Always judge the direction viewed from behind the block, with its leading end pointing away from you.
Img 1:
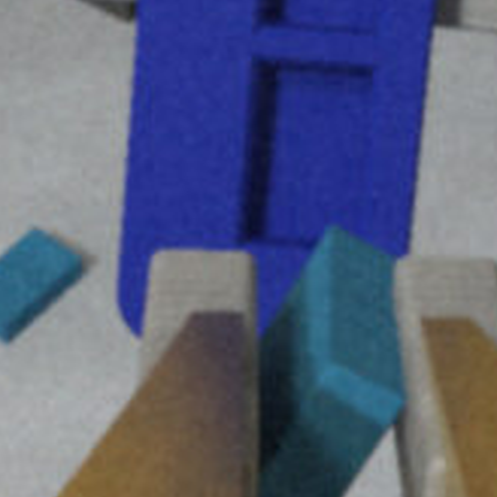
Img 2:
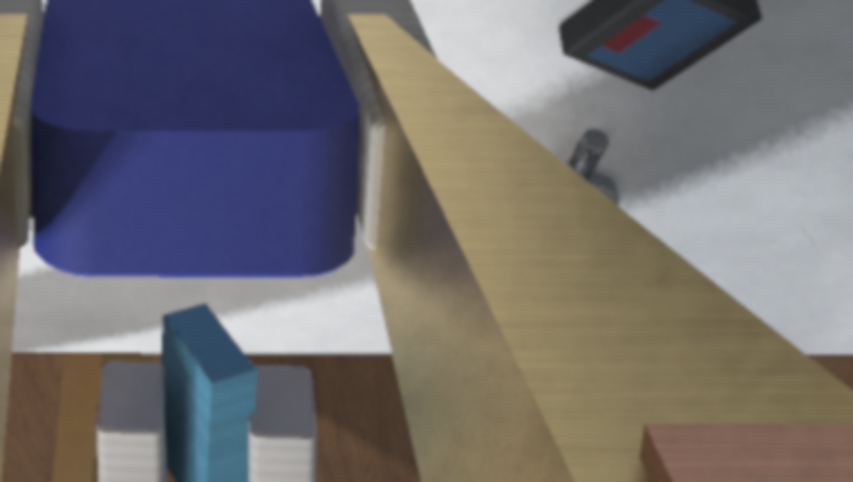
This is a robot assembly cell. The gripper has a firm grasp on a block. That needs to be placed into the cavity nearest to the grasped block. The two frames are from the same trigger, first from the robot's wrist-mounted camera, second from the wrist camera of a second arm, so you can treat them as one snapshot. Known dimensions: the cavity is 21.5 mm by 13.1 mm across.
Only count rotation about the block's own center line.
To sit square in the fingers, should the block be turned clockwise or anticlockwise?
Anticlockwise
